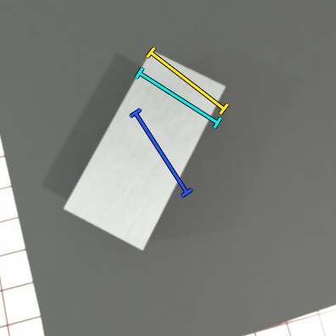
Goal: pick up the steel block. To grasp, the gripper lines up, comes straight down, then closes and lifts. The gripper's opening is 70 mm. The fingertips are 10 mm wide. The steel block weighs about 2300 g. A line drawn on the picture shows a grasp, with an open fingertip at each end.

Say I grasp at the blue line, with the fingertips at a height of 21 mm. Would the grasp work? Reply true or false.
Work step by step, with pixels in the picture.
Open fingertips: (135, 113) and (186, 192)
Way in: a finger hits the steel block at (125, 107).
Answer: false
